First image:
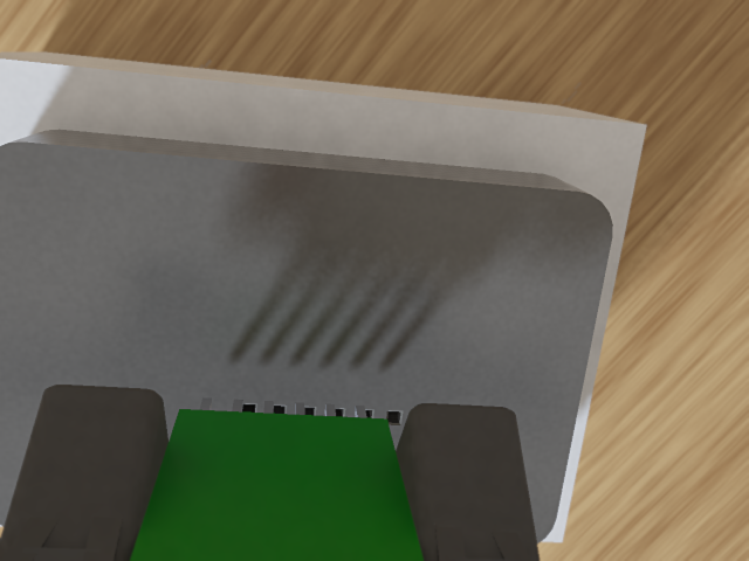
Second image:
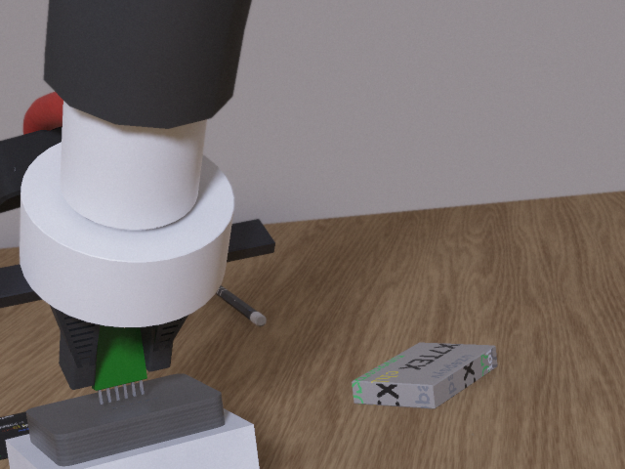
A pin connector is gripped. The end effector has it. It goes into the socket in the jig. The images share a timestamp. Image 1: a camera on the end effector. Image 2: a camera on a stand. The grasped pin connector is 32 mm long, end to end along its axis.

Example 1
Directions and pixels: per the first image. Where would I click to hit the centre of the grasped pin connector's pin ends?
[284, 405]

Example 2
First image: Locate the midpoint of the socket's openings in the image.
[322, 414]

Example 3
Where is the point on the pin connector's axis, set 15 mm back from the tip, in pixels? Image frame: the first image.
[282, 474]

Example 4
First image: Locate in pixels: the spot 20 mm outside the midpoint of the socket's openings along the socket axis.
[329, 511]

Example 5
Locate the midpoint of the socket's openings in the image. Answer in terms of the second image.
[135, 403]

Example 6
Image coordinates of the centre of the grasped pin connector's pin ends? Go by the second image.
[122, 399]

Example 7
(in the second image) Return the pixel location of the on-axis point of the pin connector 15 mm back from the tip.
[116, 363]

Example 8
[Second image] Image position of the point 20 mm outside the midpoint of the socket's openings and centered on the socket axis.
[128, 355]

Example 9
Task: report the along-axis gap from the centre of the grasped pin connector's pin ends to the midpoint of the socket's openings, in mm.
2.4

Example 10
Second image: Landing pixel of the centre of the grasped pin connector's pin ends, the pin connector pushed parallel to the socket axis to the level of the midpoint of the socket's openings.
[122, 404]

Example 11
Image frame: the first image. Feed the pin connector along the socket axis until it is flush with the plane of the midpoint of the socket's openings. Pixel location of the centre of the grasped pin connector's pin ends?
[284, 396]

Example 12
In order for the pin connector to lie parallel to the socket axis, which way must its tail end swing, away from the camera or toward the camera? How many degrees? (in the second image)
1 deg toward

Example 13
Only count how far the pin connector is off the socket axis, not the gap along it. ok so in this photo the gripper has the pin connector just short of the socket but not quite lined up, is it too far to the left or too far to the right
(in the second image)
too far to the left

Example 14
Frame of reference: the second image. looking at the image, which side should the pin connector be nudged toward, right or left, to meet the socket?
right

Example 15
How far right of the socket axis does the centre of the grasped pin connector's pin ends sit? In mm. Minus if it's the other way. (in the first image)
-4.4

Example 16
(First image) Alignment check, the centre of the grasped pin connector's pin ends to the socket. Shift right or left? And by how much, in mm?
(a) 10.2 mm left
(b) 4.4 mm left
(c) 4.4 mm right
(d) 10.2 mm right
c

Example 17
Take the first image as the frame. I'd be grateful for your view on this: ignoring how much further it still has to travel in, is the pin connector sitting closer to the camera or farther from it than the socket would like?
closer

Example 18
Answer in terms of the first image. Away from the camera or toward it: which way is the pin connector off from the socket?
toward

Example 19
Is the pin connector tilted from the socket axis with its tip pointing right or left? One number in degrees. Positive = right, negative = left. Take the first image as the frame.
0
